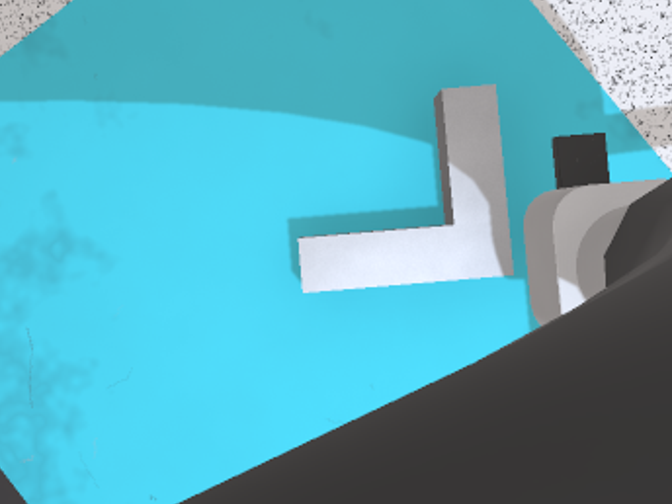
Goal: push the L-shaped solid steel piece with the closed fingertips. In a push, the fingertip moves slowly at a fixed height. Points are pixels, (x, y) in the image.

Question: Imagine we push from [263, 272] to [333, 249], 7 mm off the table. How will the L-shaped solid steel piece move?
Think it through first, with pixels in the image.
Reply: In the image, it goes mostly right.
The center of mass is at [429, 216].
The push's line passes through the center of mass.
Pushing right, through the center of mass, slides it with almost no turn.
Answer: It slides along with almost no turn.
